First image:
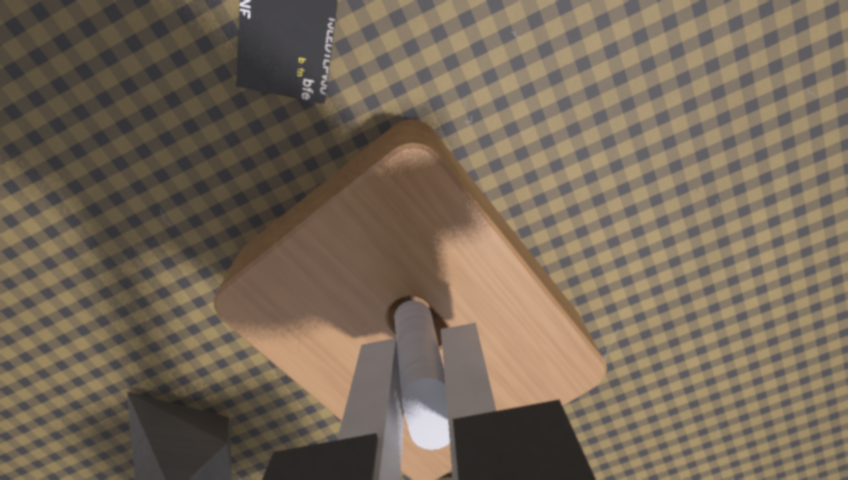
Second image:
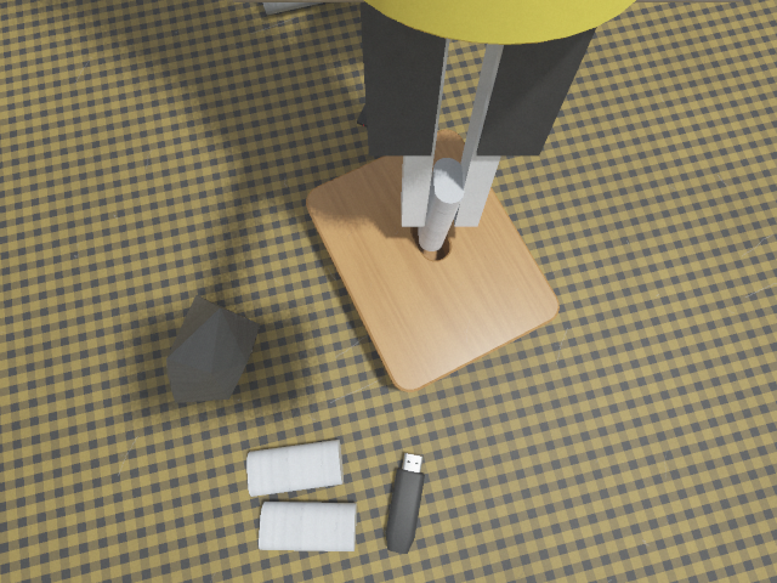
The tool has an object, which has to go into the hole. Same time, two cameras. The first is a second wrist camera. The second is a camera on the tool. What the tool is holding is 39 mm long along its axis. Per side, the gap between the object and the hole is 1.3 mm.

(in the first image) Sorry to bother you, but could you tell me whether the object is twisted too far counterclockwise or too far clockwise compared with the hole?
Clockwise
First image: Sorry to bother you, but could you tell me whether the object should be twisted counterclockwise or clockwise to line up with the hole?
Counterclockwise
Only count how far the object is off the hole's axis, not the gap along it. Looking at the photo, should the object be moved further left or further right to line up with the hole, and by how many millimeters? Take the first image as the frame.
Further right, 1 mm
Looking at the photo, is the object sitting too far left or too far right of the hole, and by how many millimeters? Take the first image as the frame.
Too far left, 1 mm
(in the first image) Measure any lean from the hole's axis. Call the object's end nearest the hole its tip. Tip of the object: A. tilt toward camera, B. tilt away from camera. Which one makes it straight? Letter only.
A
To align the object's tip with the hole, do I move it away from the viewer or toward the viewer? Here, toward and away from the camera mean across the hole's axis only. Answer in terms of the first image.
Away
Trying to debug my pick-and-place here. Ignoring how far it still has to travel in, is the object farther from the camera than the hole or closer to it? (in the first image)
Closer
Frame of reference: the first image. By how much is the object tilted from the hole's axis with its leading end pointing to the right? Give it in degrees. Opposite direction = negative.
-3.2
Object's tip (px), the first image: [415, 329]
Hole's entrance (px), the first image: [418, 325]
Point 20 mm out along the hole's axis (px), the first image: [420, 370]
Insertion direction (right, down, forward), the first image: [-0.04, -0.44, 0.90]
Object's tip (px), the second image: [430, 231]
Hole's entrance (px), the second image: [431, 237]
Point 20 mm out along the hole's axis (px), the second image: [435, 220]
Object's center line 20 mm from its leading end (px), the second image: [439, 207]
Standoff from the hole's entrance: 4 mm
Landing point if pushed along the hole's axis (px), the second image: [429, 234]
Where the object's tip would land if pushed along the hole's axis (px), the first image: [415, 322]
